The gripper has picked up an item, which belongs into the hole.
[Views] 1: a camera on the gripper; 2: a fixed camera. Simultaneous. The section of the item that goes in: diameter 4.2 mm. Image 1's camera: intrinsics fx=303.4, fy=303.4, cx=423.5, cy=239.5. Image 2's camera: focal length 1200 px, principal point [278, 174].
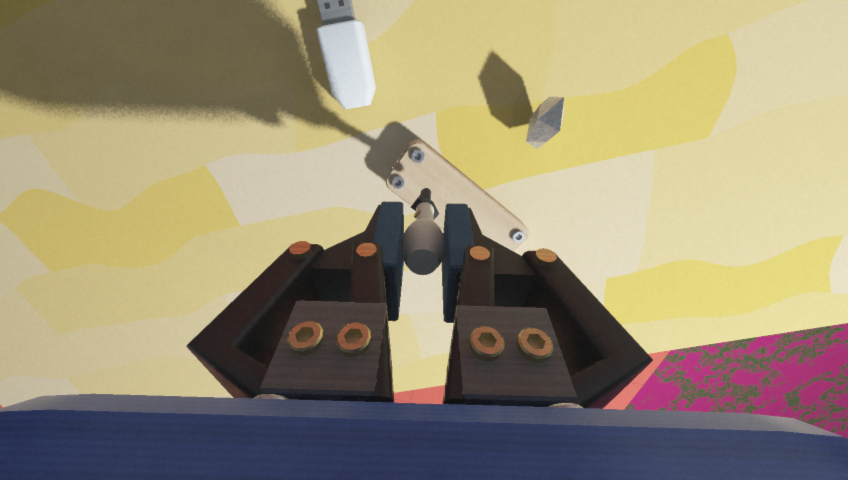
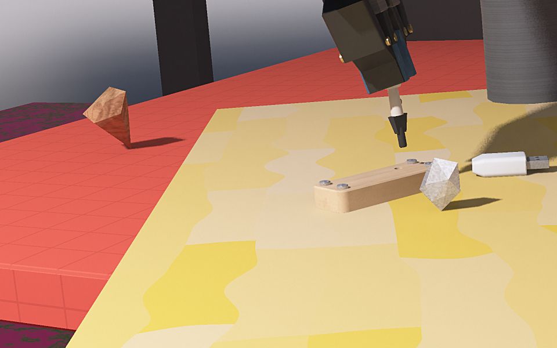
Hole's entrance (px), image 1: [426, 192]
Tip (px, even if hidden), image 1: [425, 192]
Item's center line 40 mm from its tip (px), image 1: [423, 243]
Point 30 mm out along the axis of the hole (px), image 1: [425, 214]
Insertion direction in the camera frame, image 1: [0.01, -0.40, 0.91]
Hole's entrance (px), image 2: [398, 168]
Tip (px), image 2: [403, 147]
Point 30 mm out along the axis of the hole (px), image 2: [395, 112]
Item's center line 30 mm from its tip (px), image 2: [393, 91]
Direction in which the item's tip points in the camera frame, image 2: [0.19, 0.97, 0.16]
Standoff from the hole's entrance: 11 mm
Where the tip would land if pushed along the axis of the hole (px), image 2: [404, 168]
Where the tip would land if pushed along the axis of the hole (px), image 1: [425, 185]

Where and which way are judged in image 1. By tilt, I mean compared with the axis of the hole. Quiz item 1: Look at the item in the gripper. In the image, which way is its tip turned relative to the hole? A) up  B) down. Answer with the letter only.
A

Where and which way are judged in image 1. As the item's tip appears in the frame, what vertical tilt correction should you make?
Tip tilted down

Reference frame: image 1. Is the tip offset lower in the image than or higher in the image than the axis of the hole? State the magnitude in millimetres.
Higher, 3 mm

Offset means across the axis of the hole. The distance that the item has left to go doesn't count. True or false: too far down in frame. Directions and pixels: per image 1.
False

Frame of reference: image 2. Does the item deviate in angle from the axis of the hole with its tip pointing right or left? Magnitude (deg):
Right, 7 deg

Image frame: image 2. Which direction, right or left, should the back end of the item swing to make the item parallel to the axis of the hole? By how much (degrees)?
Right, 7 deg
